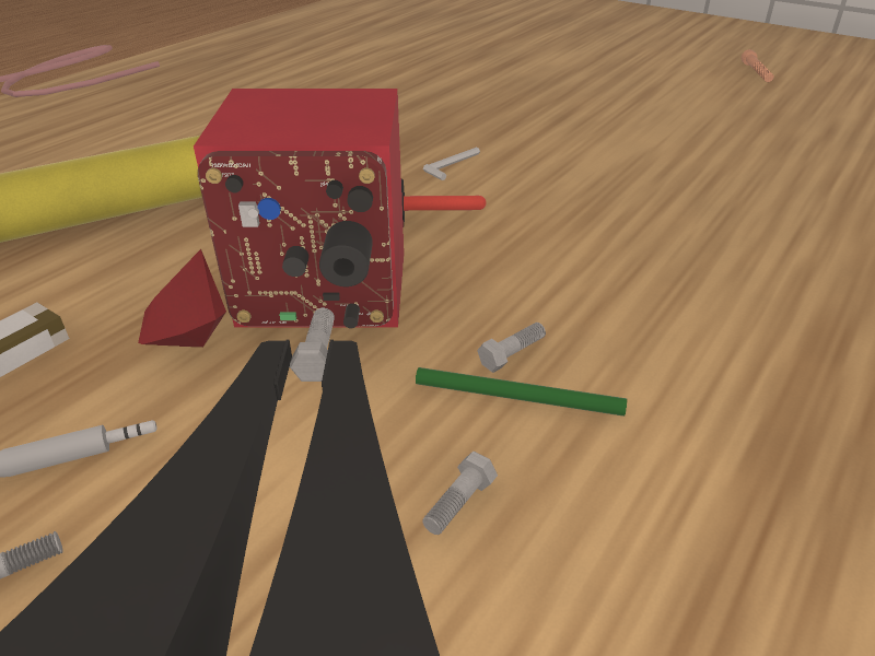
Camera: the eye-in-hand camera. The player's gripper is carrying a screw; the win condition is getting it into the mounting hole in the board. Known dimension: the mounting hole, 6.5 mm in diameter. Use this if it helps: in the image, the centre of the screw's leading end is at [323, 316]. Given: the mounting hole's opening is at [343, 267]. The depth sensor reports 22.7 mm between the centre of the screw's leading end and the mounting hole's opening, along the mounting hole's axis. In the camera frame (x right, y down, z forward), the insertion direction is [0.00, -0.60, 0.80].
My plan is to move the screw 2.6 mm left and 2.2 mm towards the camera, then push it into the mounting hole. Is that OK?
Not yet. That move goes the wrong way. Tilt the screw's tail end 6° away from the camera, pivoting on its tip. Move the screw 2.6 mm right and 2.2 mm towards the camera. Then guide it straight in.
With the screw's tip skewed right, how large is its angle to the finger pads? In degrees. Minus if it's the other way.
0
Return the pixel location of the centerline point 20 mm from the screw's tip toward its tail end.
[312, 357]
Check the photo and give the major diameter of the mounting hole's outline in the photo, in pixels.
22 px
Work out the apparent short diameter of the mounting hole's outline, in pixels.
18 px
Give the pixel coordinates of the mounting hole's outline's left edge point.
[333, 265]
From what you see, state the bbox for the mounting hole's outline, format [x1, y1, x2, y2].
[333, 258, 354, 276]
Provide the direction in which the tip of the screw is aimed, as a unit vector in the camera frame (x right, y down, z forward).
[0.00, -0.51, 0.86]
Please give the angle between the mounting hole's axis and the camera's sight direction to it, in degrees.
34°
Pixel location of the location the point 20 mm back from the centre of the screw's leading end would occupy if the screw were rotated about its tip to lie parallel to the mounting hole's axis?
[313, 364]
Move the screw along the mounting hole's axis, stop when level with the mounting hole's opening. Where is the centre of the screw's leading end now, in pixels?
[333, 271]
